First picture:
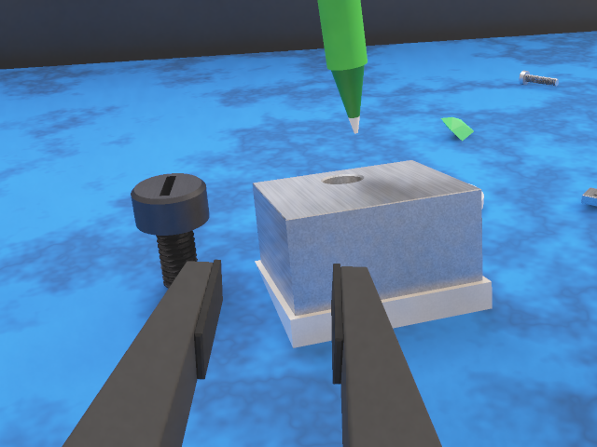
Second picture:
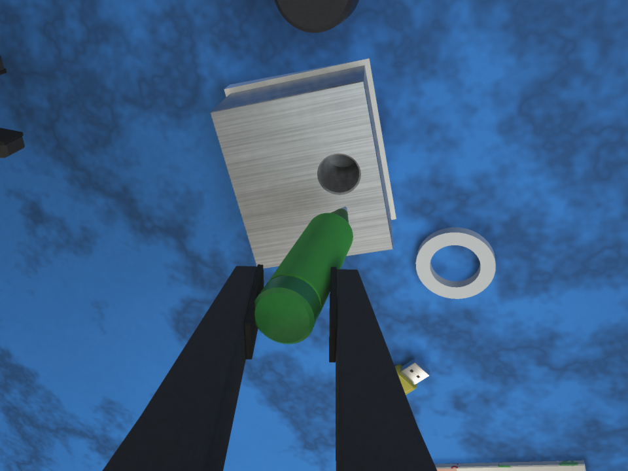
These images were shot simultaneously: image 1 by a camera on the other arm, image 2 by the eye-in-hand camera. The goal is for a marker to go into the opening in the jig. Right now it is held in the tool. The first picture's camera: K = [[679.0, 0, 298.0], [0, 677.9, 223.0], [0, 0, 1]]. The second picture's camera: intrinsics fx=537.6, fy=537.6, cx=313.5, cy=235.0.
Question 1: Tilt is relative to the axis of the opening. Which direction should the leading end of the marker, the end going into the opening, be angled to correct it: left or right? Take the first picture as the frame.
left

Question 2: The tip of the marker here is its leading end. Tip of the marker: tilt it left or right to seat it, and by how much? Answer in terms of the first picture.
Left by 3.6°

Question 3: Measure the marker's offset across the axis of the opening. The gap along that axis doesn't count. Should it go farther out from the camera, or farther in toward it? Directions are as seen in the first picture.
Farther in toward the camera, 4 mm.

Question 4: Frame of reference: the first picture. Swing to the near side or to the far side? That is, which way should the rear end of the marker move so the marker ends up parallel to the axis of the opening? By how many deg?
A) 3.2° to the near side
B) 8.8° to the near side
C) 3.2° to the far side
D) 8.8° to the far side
D

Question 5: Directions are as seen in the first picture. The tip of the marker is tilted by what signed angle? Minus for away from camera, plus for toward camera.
-8.8°
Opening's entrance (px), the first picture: [342, 179]
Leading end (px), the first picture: [356, 132]
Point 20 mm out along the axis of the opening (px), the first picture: [339, 132]
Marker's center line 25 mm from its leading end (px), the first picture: [348, 74]
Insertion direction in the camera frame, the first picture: [0.09, 0.95, 0.29]
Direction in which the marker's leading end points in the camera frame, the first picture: [0.16, 0.89, 0.42]
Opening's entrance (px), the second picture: [339, 174]
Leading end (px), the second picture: [345, 208]
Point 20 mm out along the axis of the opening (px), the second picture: [336, 192]
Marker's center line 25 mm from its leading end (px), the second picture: [332, 231]
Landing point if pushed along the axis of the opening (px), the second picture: [346, 191]
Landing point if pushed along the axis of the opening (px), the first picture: [358, 175]
